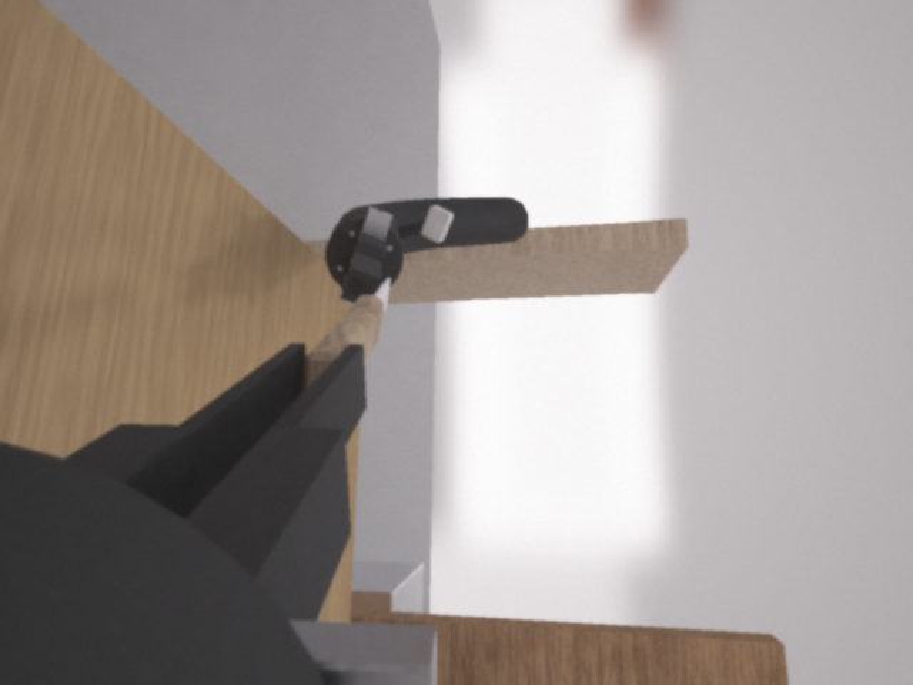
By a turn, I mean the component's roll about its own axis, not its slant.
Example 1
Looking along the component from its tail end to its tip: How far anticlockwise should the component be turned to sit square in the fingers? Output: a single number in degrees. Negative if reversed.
+10
